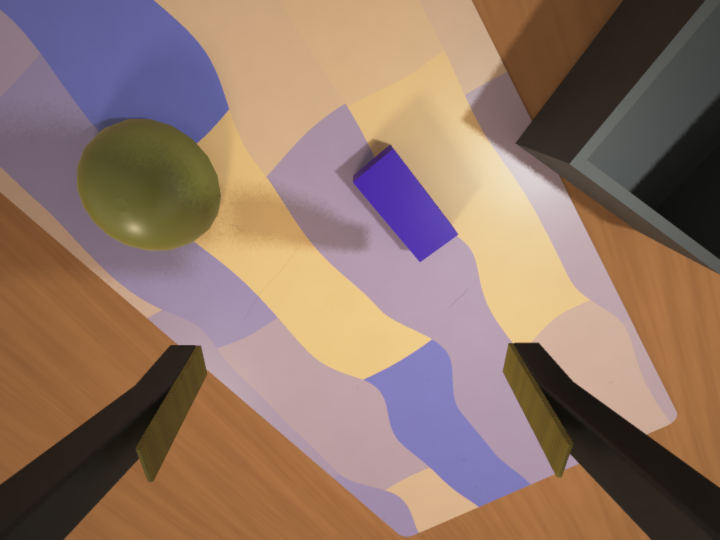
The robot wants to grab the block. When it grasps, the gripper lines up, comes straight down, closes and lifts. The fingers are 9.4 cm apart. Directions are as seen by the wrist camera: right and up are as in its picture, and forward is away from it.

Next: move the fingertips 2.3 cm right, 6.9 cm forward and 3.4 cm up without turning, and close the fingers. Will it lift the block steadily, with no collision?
No.

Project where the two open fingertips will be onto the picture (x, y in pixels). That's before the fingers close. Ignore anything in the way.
(307, 257) and (498, 257)
